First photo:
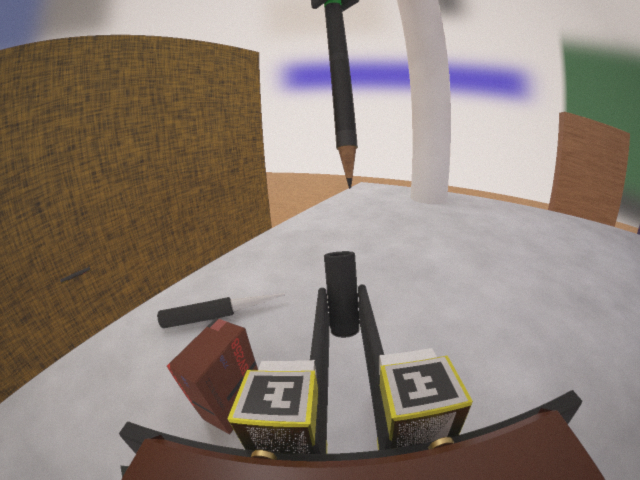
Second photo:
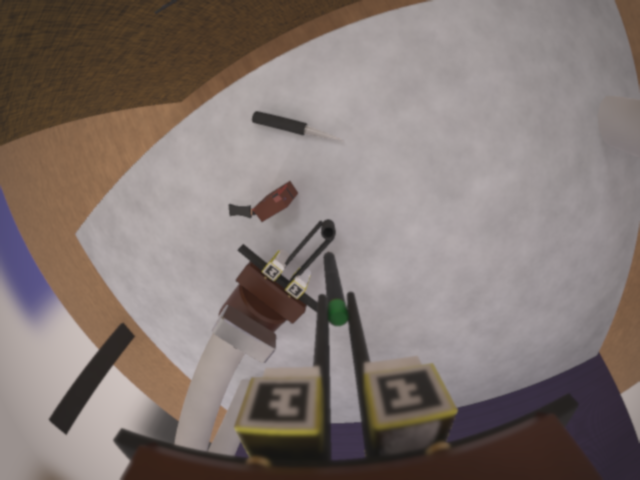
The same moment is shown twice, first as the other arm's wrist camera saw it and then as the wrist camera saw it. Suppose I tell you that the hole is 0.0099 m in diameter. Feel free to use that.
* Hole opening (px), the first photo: [339, 253]
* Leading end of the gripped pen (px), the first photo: [350, 188]
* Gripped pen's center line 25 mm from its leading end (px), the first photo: [345, 132]
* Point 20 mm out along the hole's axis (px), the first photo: [335, 210]
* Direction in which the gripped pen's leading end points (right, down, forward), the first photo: [0.06, 0.99, 0.10]
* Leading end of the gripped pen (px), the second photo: [328, 251]
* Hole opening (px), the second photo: [328, 232]
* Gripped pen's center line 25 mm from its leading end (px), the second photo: [329, 260]
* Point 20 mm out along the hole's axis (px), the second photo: [328, 237]
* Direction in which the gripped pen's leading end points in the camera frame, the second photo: [-0.03, -0.24, 0.97]
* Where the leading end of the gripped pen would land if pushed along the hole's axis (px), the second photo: [328, 243]
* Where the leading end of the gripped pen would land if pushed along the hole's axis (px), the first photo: [355, 255]
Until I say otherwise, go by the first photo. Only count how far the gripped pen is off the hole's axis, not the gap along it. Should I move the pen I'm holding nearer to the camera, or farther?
I should move it farther.
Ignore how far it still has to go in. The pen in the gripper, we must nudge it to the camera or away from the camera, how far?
Away from the camera, 8.3 mm.
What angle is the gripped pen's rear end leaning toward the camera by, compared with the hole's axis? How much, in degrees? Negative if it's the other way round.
-2
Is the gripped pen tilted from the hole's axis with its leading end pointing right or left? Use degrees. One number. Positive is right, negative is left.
-1
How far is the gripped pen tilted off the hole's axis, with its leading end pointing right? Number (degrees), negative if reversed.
-1
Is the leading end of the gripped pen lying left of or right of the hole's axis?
Right
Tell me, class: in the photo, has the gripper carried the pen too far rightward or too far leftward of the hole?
It has carried it too far rightward.
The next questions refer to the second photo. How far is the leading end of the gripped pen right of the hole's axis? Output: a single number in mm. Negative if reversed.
-0.3
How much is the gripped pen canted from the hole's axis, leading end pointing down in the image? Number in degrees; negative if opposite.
0
